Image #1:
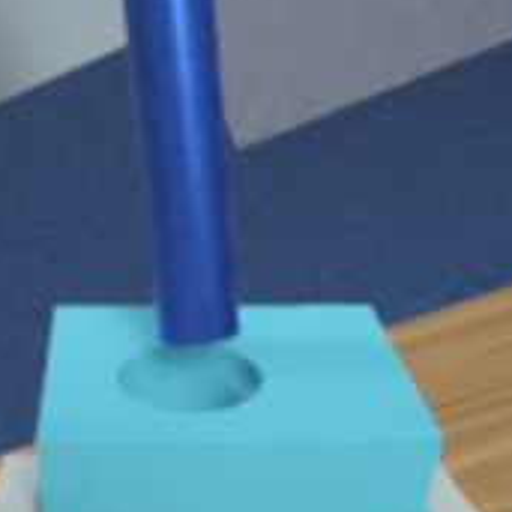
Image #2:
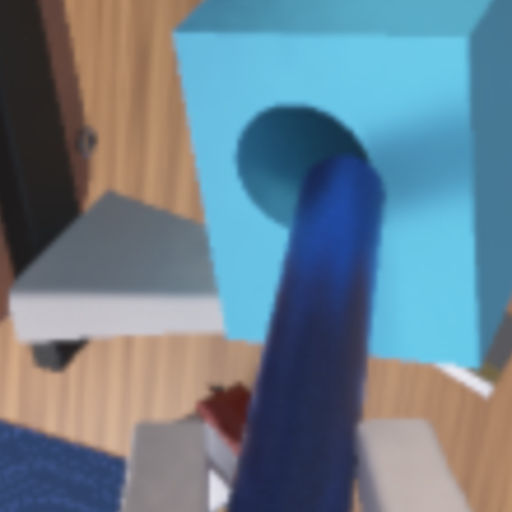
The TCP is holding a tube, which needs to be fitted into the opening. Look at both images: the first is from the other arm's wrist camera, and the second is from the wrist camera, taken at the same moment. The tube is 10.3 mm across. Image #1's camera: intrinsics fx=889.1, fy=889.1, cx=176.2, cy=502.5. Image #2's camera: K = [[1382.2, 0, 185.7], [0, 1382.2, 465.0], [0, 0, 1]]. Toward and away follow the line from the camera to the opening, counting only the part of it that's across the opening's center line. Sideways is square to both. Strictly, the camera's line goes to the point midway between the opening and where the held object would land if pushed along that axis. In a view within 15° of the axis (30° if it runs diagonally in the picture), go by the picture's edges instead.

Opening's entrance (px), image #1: (189, 376)
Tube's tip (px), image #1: (199, 336)
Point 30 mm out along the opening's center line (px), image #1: (197, 111)
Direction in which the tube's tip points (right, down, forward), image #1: [0.10, 0.93, 0.35]
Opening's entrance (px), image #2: (303, 171)
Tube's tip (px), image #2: (342, 196)
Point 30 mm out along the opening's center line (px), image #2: (205, 309)
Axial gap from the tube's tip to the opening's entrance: 2.5 mm
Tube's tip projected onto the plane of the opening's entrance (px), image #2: (349, 185)
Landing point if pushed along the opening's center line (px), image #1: (199, 354)
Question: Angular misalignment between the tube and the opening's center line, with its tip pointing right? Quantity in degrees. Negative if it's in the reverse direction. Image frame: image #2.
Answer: -9.2
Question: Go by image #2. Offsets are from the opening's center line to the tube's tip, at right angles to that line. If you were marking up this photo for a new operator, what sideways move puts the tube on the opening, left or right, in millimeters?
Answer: Left, 5.6 mm
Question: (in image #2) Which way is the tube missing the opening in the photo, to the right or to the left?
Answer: It's missing it to the right.
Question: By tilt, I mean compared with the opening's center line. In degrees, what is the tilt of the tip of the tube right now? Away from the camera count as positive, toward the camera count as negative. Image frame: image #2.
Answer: +14.3°
